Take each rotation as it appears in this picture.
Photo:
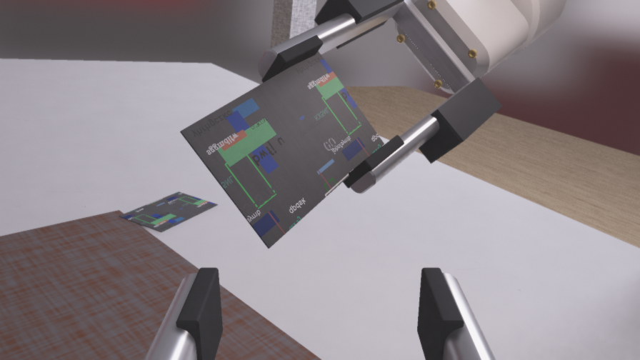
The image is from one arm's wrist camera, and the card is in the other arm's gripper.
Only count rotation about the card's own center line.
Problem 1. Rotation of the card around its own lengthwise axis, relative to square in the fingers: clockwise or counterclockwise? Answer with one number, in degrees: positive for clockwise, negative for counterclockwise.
7.6
